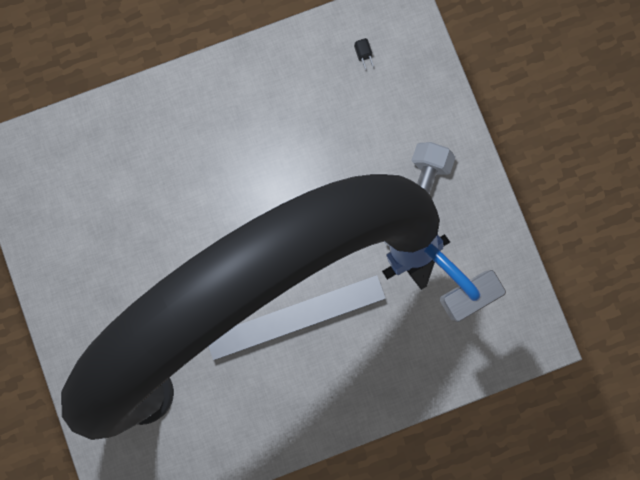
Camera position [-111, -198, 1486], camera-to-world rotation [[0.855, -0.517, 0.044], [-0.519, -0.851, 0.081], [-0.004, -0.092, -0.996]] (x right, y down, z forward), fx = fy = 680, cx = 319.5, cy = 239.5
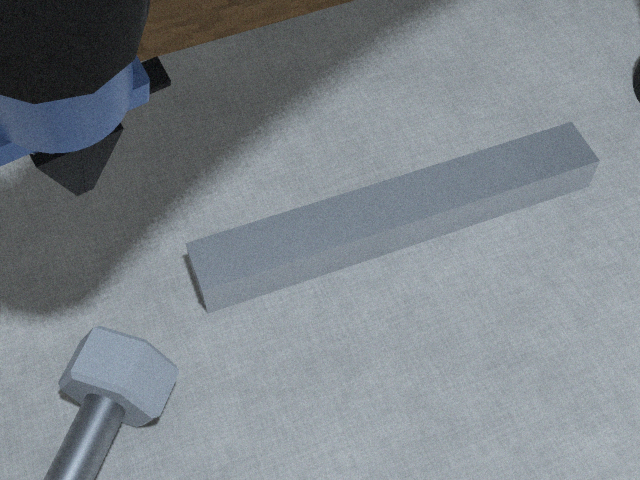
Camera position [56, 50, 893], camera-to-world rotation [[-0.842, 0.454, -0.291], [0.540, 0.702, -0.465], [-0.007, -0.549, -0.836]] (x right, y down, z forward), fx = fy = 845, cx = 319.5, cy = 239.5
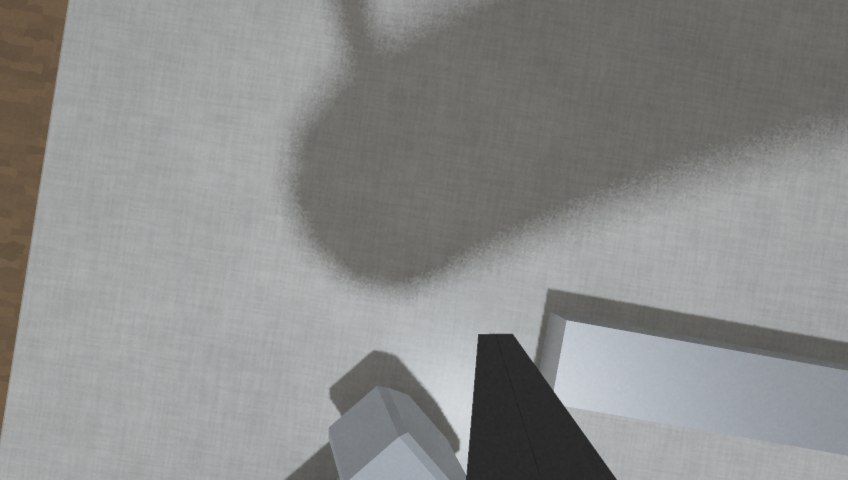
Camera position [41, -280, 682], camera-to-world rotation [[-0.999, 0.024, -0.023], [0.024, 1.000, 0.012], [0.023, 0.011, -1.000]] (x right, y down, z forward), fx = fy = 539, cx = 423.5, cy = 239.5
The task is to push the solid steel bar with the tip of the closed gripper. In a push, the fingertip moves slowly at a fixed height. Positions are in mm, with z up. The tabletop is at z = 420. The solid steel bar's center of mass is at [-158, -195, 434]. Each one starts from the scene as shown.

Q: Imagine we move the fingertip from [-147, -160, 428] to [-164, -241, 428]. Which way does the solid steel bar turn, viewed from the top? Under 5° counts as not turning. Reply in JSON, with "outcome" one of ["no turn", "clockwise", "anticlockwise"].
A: {"outcome": "clockwise"}

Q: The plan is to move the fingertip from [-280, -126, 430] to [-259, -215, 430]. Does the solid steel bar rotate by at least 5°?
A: Yes

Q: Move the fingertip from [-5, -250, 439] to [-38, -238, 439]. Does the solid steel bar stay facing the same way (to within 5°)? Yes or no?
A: Yes
